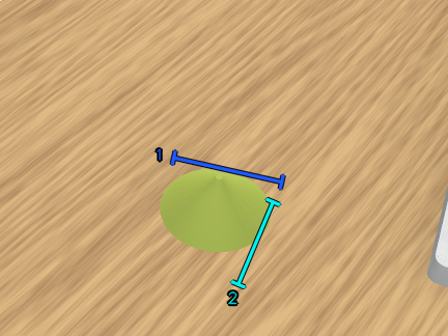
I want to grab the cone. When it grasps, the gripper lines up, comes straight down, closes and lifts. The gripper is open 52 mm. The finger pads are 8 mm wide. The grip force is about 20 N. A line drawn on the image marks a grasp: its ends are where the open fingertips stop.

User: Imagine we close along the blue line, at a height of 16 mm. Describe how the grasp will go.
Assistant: It slips out as the fingers close.
